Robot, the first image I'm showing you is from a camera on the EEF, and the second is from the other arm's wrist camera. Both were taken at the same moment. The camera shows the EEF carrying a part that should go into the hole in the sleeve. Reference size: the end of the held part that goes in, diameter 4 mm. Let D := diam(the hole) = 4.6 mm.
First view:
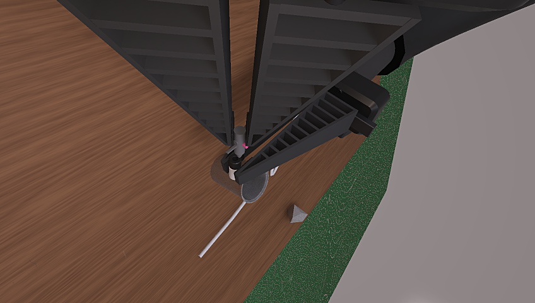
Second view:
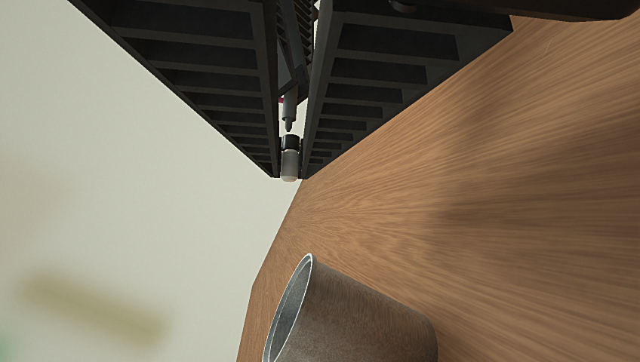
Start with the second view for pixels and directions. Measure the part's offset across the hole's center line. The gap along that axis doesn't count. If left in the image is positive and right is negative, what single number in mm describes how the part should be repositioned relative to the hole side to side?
-2 mm
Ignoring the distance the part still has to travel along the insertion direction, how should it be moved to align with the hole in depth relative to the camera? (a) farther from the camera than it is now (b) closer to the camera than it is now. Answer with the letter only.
a
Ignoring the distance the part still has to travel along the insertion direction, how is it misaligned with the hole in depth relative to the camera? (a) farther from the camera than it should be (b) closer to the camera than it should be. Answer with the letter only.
b
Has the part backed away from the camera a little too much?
No
